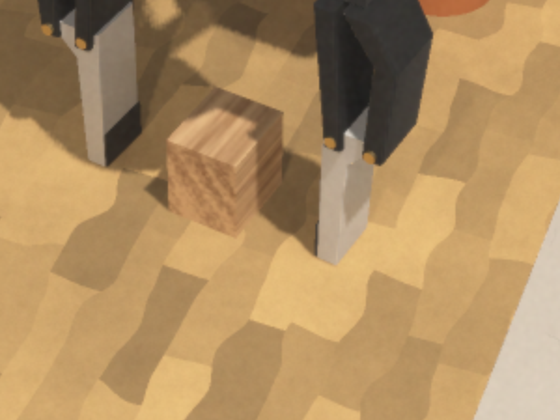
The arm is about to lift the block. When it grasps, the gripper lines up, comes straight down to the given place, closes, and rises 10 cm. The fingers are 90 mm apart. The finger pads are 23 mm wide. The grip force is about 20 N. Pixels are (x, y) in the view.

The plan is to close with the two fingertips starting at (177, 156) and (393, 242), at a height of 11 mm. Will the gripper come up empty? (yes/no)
no
